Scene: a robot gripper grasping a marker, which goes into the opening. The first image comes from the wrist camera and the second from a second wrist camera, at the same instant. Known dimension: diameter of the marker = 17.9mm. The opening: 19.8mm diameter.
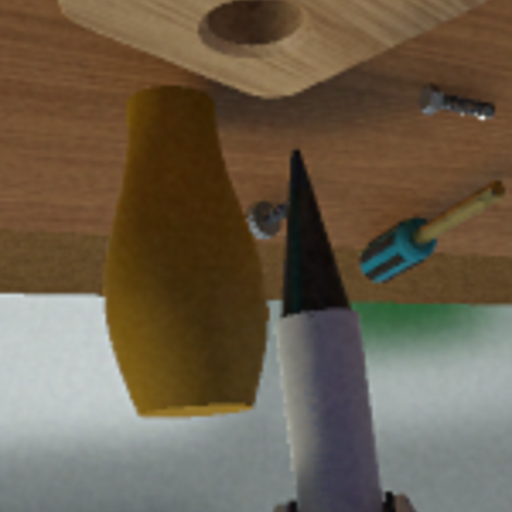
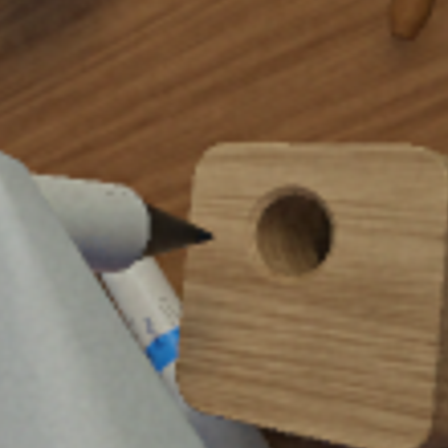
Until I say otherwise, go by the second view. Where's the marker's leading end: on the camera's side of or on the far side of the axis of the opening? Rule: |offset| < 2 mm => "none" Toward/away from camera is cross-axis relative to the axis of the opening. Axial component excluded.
Far side
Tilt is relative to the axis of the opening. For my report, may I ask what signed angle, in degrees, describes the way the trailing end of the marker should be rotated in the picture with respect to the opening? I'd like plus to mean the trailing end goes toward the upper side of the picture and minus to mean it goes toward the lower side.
+2°
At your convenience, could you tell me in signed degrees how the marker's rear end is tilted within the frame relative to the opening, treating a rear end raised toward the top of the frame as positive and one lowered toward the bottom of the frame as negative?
-2°
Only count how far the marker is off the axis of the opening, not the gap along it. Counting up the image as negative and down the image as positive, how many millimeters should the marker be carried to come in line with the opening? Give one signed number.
-3.0 mm
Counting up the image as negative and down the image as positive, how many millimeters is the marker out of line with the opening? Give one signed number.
+3.0 mm
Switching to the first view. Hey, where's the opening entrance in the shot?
(255, 30)
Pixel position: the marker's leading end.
(295, 150)
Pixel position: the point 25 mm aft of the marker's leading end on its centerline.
(310, 269)
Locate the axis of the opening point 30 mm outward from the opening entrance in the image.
(268, 175)
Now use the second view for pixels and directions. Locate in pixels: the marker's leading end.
(210, 236)
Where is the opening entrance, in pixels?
(288, 234)
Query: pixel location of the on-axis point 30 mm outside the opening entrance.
(222, 224)
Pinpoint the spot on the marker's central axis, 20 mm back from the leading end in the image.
(158, 232)
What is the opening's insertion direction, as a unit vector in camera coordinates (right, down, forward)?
[0.70, 0.13, 0.70]
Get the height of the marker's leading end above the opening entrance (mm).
24.2
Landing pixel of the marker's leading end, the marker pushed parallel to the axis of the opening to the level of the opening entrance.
(264, 243)
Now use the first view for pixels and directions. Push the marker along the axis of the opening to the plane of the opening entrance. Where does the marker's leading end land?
(285, 35)
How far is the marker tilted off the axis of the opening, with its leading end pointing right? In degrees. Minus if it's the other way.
-2
